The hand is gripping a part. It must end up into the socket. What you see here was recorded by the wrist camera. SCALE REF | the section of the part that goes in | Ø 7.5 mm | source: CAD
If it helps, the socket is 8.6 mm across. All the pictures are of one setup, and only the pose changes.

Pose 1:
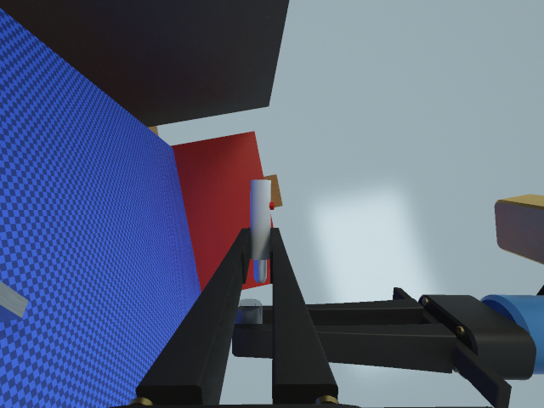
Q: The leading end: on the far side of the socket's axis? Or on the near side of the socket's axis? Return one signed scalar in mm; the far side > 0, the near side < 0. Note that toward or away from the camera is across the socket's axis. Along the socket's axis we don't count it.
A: 2.3

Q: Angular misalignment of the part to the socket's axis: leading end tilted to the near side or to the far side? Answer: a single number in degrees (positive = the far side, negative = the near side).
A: -6.9

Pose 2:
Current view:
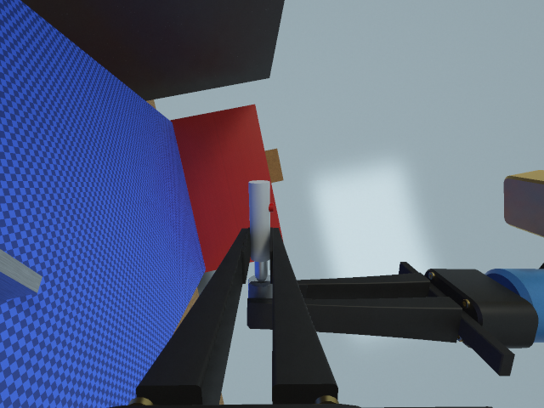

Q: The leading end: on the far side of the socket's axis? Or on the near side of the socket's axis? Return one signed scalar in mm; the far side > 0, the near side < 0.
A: 0.0

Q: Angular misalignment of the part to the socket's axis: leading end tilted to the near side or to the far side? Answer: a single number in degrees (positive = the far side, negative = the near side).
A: 0.0

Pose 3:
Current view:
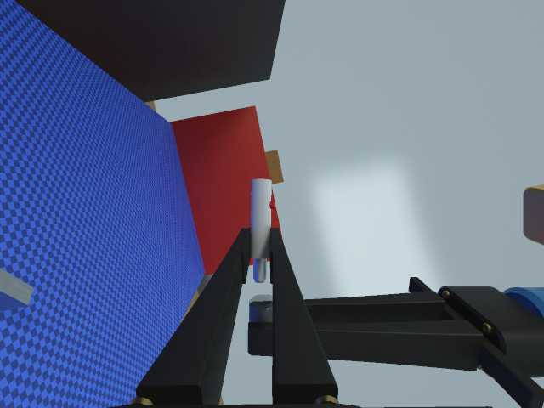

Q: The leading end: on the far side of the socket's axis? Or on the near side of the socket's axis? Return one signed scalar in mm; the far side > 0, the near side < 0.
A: 8.4

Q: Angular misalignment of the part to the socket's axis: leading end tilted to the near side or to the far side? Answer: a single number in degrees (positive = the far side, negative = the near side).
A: -17.5

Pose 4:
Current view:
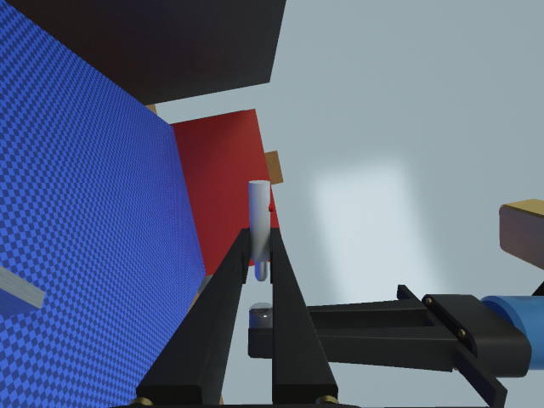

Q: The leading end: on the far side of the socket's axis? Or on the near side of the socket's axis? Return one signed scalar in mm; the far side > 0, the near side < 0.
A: -0.1

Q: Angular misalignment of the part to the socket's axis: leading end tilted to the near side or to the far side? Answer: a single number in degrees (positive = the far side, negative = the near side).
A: 0.0

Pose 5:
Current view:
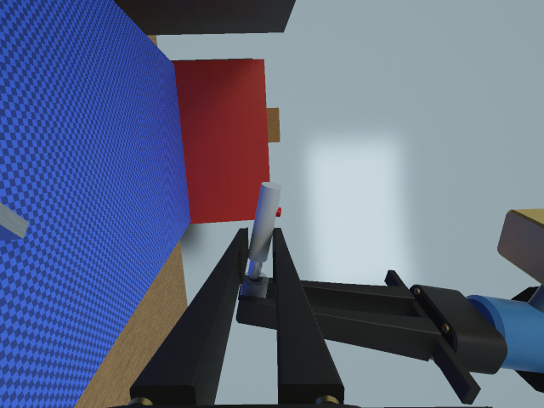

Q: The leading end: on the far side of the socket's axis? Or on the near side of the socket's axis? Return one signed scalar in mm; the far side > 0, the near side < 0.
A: 0.4

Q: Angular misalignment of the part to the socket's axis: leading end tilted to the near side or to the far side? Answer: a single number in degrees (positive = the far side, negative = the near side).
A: -0.8

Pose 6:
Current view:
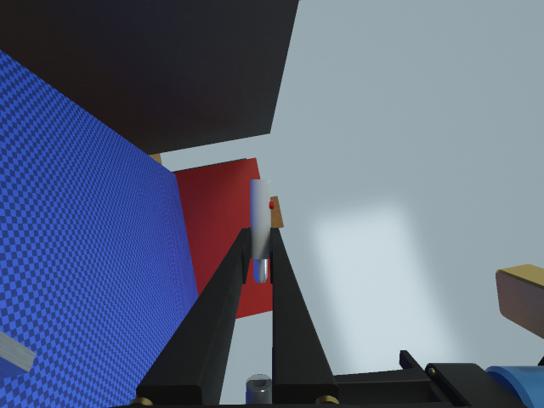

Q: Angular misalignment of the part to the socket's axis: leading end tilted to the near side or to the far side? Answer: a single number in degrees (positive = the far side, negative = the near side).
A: -7.7

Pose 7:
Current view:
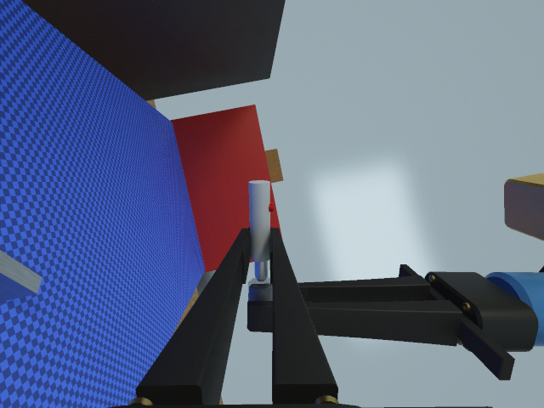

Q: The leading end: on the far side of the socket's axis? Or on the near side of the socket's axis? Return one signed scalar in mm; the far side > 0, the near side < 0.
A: 0.4

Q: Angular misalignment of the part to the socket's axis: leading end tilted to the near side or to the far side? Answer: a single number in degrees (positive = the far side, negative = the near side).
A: 0.0

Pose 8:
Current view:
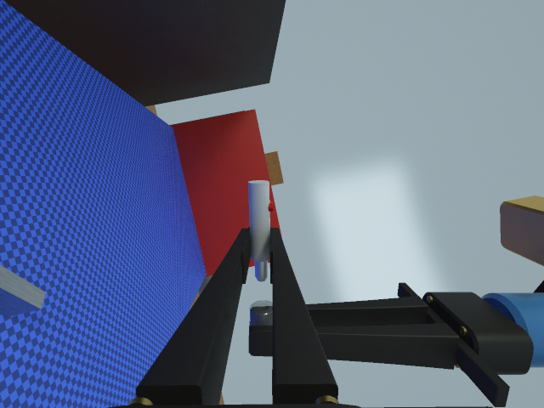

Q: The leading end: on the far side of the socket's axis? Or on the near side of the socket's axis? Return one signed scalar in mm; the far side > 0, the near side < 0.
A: -0.2

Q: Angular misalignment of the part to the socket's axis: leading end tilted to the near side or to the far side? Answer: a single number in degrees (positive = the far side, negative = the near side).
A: -0.2
